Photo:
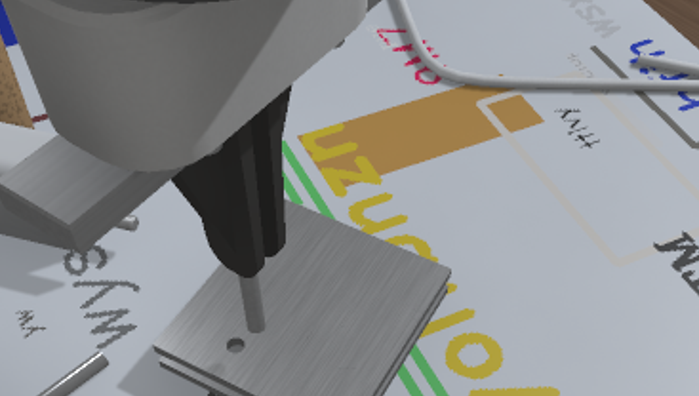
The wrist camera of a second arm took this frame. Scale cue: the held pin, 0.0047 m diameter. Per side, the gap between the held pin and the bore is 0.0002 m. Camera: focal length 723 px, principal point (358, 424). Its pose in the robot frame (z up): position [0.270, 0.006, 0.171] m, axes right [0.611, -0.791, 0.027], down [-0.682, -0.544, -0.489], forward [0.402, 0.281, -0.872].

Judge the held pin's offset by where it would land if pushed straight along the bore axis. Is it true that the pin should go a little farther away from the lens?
Yes
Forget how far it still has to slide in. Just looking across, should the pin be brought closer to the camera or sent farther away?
farther away
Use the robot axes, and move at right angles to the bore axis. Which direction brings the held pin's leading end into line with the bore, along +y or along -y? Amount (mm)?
+y, 6.4 mm
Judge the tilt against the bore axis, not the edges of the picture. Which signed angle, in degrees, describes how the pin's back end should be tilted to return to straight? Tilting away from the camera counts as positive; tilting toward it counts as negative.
-9°
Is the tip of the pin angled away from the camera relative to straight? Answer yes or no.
no
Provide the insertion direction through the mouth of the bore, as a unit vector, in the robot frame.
[0.00, 0.00, -1.00]
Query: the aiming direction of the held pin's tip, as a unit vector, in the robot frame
[-0.11, -0.12, -0.99]
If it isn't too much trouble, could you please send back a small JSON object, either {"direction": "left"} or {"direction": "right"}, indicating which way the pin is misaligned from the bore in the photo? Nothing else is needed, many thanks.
{"direction": "right"}
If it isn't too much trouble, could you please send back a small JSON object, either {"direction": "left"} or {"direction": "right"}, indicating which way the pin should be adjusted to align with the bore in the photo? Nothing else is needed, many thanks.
{"direction": "left"}
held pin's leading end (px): (256, 326)
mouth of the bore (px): (235, 345)
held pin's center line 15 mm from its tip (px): (249, 281)
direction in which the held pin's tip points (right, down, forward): [0.01, 0.62, 0.78]
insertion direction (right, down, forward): [-0.03, 0.49, 0.87]
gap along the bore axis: 10.6 mm
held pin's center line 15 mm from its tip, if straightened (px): (250, 288)
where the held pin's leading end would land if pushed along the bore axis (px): (260, 350)
